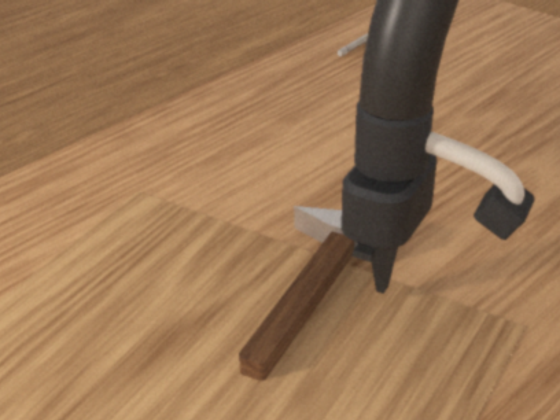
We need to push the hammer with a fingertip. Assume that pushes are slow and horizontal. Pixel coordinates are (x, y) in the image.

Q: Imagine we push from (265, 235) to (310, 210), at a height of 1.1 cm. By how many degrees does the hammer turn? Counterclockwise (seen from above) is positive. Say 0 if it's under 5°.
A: -22
